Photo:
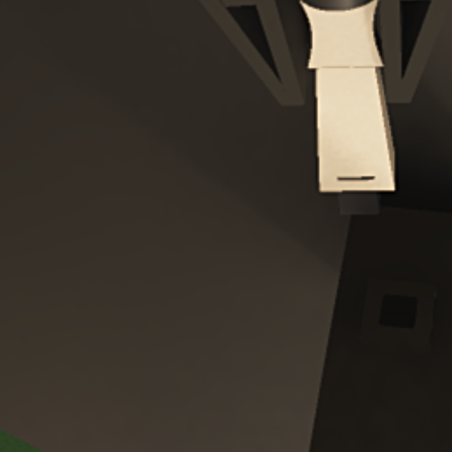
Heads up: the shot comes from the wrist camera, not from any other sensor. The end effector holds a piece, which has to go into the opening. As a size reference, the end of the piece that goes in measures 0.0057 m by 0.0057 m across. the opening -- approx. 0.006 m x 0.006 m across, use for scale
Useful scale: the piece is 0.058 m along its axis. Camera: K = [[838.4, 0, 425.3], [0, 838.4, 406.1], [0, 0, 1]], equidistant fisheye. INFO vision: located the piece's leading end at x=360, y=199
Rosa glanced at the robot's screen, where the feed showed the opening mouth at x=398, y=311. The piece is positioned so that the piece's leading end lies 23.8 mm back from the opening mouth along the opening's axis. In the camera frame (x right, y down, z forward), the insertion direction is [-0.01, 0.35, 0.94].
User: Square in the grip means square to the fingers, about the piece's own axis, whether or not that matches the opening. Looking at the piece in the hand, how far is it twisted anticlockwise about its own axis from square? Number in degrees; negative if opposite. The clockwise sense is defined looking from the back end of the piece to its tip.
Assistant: 0.0
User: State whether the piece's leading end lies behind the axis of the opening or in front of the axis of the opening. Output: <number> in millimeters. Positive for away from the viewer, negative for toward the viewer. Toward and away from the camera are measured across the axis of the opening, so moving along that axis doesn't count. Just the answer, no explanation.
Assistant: 7
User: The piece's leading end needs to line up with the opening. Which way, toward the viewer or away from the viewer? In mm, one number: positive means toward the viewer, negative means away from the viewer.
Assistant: 7
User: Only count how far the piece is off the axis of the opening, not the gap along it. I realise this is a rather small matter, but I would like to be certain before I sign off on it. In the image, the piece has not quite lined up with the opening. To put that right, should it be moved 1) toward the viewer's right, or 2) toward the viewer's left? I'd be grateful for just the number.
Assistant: 1
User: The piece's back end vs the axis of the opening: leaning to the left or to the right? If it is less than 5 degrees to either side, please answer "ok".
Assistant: ok
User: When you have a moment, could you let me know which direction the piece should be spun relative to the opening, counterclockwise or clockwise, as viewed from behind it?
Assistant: Clockwise
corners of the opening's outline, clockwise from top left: x=383, y=293, x=418, y=297, x=414, y=329, x=378, y=325
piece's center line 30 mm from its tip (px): x=346, y=54
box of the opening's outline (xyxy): [378, 293, 418, 329]
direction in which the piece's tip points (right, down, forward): [-0.01, 0.35, 0.94]
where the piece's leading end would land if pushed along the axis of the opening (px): x=368, y=279
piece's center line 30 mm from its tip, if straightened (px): x=346, y=54
